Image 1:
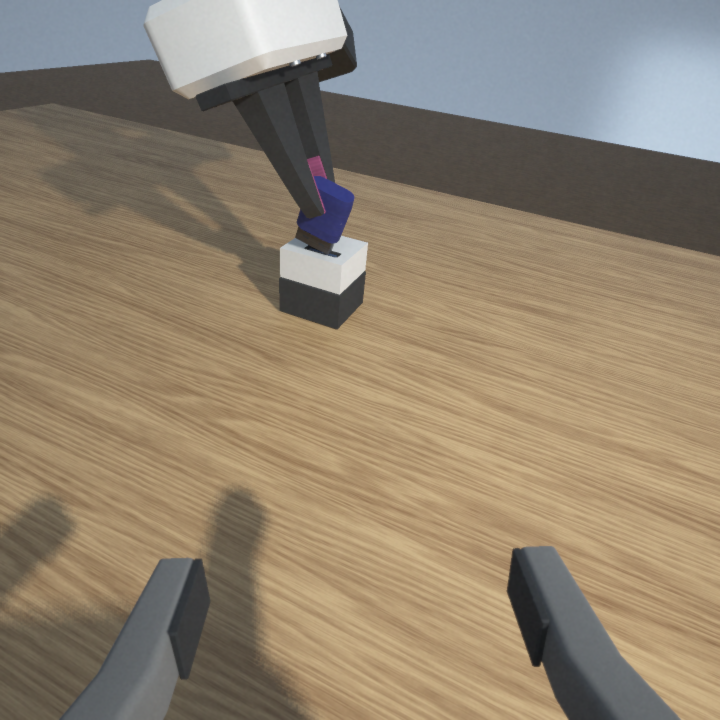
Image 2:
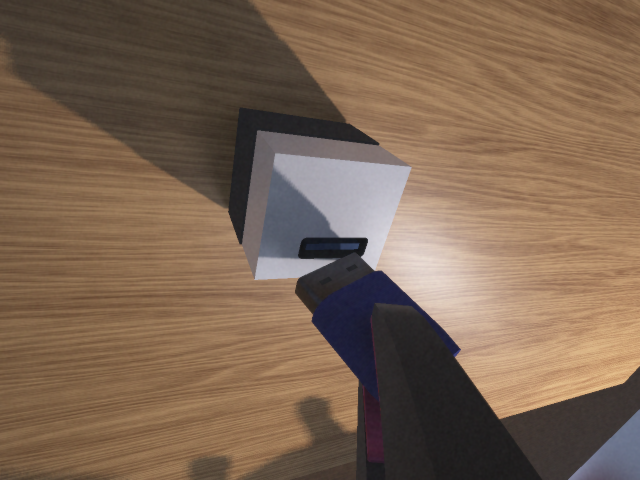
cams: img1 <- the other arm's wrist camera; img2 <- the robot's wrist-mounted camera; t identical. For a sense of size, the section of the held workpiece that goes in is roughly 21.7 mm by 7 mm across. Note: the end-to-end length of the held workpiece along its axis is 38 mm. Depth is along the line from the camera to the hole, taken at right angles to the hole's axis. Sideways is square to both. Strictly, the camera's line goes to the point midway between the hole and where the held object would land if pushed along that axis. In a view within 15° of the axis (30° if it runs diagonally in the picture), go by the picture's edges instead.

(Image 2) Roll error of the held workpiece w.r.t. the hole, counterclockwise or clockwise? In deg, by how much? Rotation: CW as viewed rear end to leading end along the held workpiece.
counterclockwise, 9°

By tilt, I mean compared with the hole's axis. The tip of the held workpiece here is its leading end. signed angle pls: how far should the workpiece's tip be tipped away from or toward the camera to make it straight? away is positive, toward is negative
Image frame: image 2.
+20°

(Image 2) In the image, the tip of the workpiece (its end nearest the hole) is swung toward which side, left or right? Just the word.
left

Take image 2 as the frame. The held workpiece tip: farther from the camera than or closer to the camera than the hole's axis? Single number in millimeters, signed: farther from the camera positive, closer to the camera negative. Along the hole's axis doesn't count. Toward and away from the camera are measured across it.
+1

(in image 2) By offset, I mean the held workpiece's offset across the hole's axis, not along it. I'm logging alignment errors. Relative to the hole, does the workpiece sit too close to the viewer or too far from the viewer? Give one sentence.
It sits too far from the viewer.

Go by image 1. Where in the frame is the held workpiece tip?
(313, 243)

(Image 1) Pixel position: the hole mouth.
(322, 251)

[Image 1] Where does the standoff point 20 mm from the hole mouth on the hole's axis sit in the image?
(324, 217)

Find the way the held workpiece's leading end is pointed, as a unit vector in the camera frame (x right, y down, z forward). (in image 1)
[-0.33, 0.56, 0.76]

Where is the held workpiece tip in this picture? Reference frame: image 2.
(326, 271)

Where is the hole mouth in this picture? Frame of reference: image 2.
(334, 248)

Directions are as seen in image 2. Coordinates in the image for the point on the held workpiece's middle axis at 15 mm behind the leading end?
(361, 309)

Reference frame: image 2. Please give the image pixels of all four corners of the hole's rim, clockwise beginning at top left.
(301, 237), (369, 237), (362, 257), (297, 259)

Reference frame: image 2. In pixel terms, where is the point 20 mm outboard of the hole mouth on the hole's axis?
(365, 291)

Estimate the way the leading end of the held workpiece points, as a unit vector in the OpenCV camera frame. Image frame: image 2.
[-0.61, -0.62, 0.50]

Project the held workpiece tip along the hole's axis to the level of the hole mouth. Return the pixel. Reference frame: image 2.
(319, 260)

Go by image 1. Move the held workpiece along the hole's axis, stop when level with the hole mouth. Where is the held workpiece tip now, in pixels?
(313, 252)

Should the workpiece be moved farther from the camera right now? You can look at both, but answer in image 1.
Yes

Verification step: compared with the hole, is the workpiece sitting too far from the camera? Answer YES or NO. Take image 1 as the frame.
NO
